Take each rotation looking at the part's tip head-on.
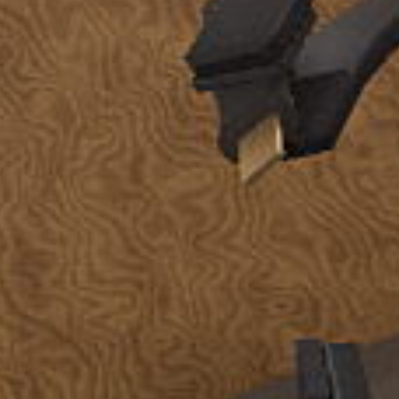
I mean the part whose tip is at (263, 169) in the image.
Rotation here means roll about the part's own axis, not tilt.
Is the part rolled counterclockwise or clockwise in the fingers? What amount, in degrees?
17° counterclockwise
